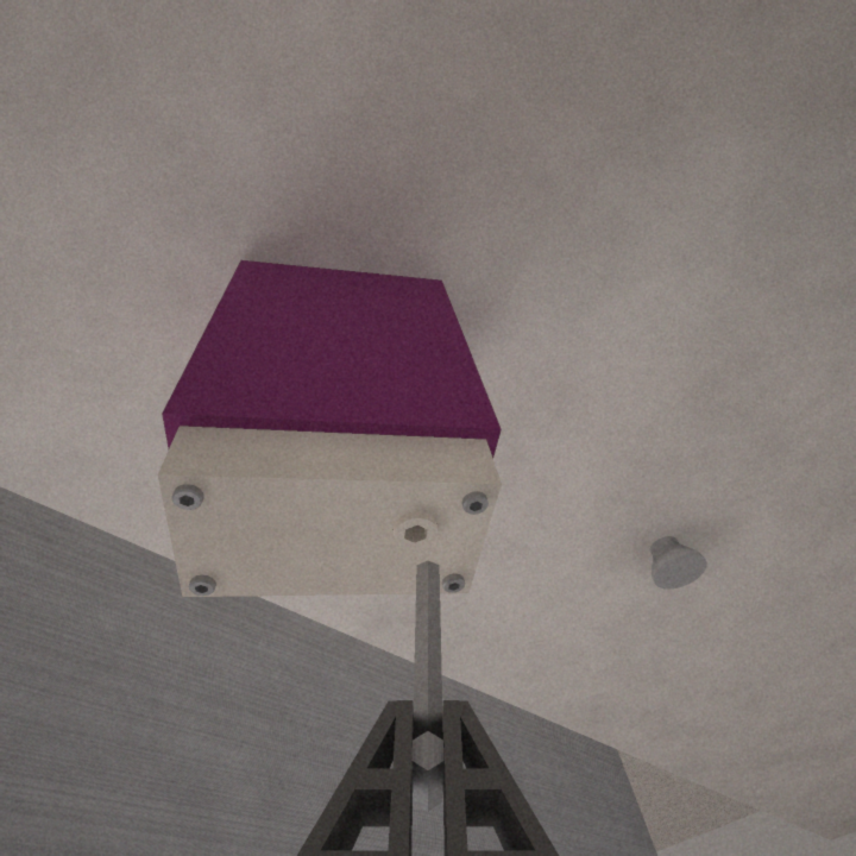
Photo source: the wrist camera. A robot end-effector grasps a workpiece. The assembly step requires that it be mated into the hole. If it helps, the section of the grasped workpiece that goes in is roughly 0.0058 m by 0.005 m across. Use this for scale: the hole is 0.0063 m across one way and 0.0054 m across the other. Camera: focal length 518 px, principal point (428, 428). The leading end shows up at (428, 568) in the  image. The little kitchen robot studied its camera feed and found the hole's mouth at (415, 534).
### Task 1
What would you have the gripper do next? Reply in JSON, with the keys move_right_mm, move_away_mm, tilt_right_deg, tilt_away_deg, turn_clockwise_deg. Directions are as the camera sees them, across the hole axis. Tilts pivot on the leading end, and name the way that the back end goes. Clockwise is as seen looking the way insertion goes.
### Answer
{"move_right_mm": -1.6, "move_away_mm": 0.8, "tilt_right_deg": 7, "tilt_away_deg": 2, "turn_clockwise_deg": 8}

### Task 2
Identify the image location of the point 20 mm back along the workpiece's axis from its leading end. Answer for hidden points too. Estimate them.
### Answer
(428, 651)

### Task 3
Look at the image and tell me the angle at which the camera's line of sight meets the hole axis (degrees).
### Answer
48

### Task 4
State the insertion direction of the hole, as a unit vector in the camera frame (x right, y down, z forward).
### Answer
[-0.12, -0.59, 0.80]

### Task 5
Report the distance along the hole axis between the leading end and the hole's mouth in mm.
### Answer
11.1 mm

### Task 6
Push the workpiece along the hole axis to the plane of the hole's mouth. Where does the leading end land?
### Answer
(422, 530)

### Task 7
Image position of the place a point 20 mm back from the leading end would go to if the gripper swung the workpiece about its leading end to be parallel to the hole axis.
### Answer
(440, 651)

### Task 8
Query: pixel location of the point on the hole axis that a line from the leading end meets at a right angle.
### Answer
(421, 571)

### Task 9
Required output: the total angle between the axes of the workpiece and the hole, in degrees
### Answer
7
